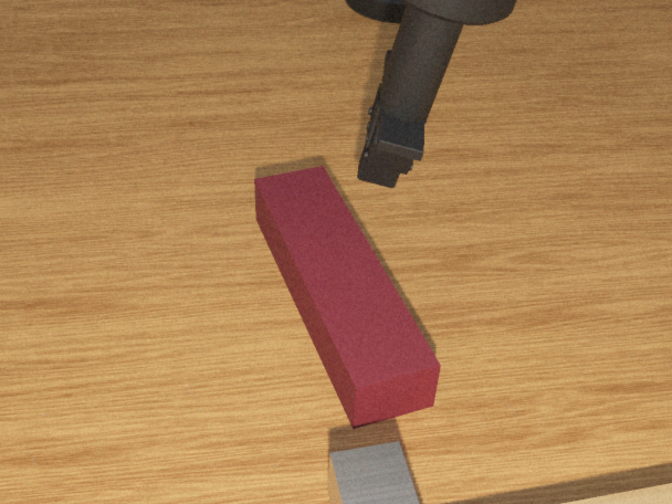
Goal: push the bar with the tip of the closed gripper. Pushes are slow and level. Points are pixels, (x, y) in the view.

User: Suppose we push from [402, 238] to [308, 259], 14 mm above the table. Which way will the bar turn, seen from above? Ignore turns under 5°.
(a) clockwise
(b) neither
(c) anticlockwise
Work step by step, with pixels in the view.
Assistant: In the view, it goes mostly left.
The center of mass is at [336, 282].
The push's line passes above the center of mass.
Pushing left, above the center of mass, turns it counterclockwise.
Answer: c
